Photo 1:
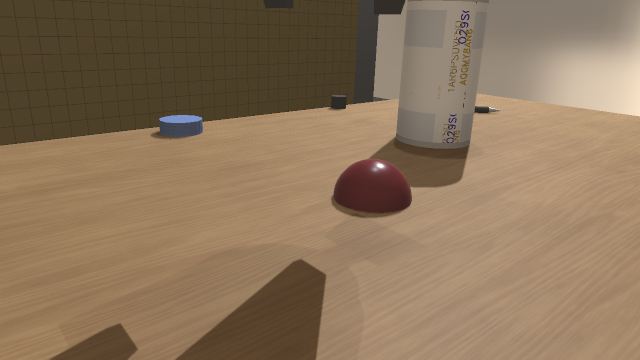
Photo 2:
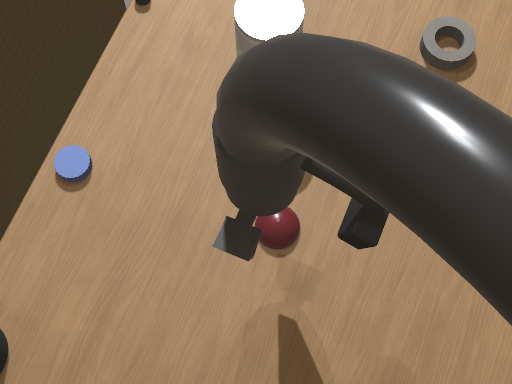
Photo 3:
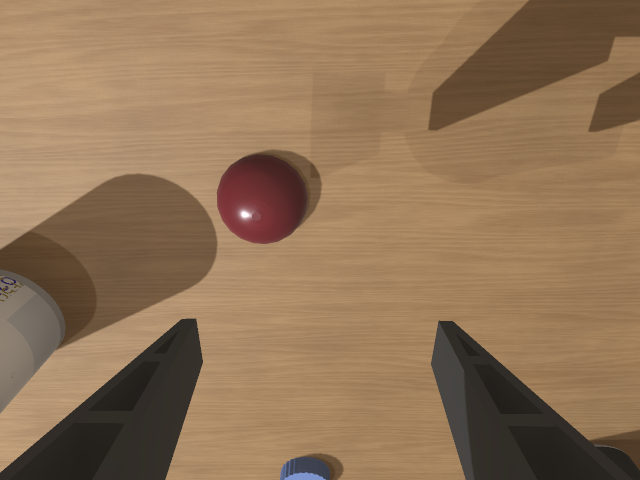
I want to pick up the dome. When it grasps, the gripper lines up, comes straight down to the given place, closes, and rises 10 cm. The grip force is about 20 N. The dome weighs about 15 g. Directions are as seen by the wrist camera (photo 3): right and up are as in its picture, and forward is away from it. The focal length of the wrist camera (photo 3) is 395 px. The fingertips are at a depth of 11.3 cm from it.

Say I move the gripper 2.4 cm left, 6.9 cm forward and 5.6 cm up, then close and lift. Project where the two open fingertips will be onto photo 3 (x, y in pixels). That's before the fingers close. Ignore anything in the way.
(193, 180) and (338, 182)

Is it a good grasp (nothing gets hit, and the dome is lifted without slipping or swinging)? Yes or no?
No
